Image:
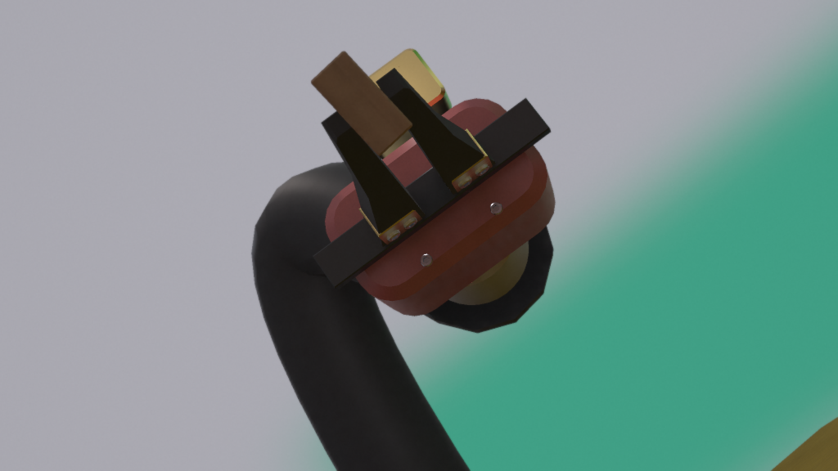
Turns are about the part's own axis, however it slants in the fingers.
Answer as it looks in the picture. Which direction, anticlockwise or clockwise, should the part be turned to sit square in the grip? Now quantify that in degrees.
clockwise, 6°
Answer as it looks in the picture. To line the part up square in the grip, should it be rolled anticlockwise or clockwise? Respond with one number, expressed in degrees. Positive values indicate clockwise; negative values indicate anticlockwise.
6
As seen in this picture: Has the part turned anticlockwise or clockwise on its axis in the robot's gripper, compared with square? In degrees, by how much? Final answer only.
anticlockwise, 6°
